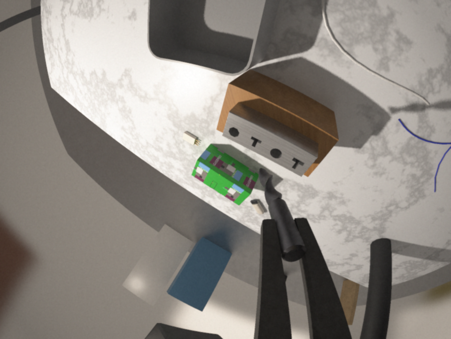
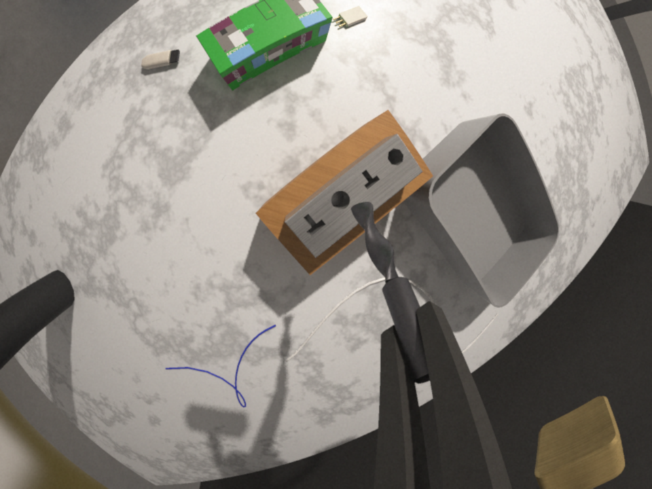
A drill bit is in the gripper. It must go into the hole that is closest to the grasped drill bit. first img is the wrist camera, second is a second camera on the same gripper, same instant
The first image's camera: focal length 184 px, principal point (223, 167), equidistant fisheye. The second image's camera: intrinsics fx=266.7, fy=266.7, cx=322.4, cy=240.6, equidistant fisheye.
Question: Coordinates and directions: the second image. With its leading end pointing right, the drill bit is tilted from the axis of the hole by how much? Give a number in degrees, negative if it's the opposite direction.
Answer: -5

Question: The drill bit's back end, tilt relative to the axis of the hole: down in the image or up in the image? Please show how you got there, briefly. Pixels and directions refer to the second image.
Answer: Leading end at (361, 206)
50 mm back along its center line: (397, 290)
If it were straight, that would be at (399, 226)
The difference has a component of 70.8 px down in the image
At about 2.76 px/mm, that's 70.8 / 2.76 = 25.7 mm
Its back end leans asin(25.7 / 50) = 31° that way, so its leading end points up in the image
Answer: down

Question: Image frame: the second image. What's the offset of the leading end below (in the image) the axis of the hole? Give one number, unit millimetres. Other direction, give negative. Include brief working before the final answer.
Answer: Leading end at (361, 206), hole at (340, 200)
Gap along the axis ≈ 32.6 mm
Pushed straight in, it lands at (348, 199)
Its miss has a component of 0.7 px up in the image
Scale that way ≈ 1.62 px/mm
Offset = 0.7 / 1.62 = 0.4 mm
Answer: -0.4
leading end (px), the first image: (264, 172)
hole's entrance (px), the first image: (275, 153)
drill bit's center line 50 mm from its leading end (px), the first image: (278, 208)
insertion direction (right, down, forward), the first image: [0.42, -0.64, 0.65]
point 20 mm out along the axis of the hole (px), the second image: (347, 204)
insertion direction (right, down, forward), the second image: [-0.11, -0.25, 0.96]
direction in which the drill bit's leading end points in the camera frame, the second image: [-0.18, -0.71, 0.68]
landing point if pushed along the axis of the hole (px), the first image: (273, 149)

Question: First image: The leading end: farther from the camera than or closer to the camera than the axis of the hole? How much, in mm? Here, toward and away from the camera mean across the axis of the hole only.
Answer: closer, 3.1 mm
